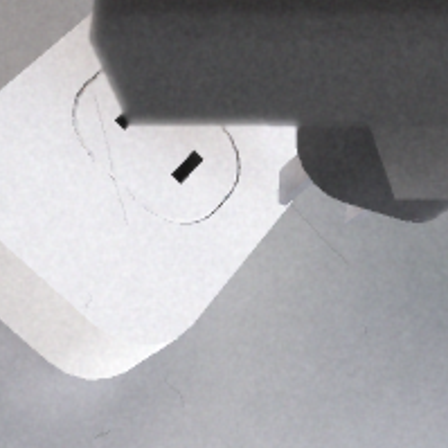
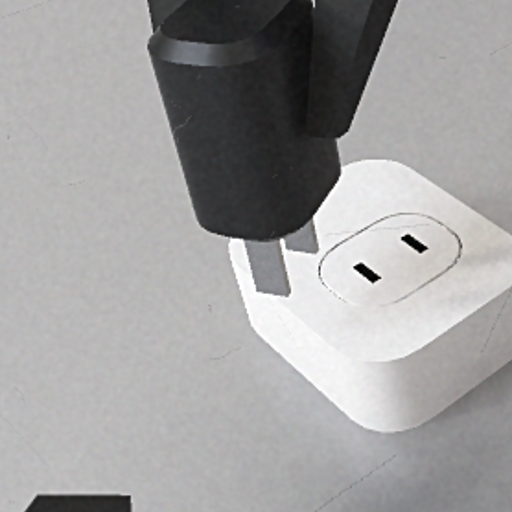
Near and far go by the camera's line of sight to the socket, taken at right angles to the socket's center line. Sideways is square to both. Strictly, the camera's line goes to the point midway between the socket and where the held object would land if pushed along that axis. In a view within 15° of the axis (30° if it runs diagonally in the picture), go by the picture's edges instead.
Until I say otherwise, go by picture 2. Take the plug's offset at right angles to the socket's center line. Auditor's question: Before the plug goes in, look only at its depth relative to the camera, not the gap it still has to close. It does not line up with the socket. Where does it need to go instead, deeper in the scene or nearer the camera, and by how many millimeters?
Deeper in the scene, 14.3 mm
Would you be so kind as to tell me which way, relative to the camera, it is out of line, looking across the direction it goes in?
Toward the camera
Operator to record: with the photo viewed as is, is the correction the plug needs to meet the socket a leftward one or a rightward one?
Rightward
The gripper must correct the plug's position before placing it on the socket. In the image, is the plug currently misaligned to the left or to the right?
To the left
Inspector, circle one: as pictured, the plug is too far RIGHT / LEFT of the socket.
Left
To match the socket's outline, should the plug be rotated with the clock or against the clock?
with
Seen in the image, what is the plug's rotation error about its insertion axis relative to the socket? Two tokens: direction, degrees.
anticlockwise 31
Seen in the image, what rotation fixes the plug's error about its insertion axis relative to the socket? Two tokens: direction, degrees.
clockwise 31
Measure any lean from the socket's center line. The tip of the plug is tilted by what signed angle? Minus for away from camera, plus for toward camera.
+2°
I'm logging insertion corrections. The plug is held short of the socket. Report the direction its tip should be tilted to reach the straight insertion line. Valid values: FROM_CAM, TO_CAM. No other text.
FROM_CAM
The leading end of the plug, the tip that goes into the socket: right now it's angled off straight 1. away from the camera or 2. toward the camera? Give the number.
2
